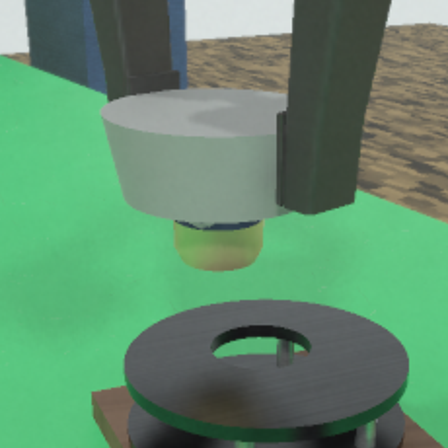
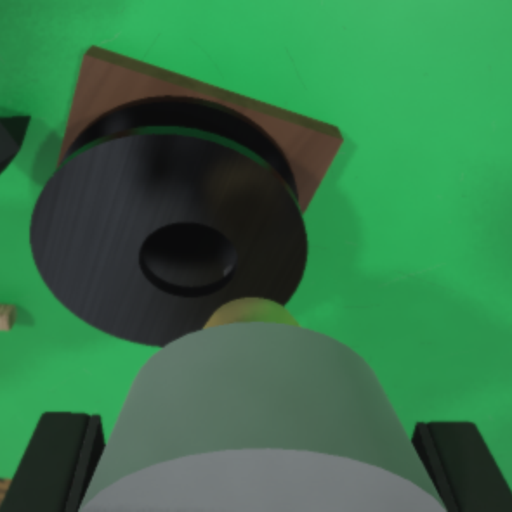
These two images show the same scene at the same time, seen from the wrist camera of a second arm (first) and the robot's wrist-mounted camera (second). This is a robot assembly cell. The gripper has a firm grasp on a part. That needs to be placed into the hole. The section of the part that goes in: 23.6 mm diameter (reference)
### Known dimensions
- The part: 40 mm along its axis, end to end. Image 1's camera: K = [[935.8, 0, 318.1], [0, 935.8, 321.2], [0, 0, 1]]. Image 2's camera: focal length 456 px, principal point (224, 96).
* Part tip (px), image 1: (219, 257)
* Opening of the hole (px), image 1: (261, 346)
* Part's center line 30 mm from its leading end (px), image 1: (217, 147)
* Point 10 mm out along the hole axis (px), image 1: (261, 311)
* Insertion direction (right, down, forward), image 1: [-0.03, 0.91, 0.41]
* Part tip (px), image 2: (251, 328)
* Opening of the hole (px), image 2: (188, 261)
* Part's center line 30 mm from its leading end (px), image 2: (258, 485)
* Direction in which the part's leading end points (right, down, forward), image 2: [0.02, -0.41, 0.91]
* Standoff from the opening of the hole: 20.5 mm
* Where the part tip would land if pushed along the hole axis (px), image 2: (248, 262)
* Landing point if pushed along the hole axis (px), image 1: (220, 327)
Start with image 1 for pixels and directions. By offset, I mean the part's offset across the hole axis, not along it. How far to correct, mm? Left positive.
-11.0 mm
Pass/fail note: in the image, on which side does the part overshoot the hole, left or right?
Left
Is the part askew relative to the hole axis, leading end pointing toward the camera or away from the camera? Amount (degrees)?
0°
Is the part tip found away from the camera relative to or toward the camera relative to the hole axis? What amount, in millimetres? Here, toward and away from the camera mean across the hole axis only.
Away, 12.1 mm
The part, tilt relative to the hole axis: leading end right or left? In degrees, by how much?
0°
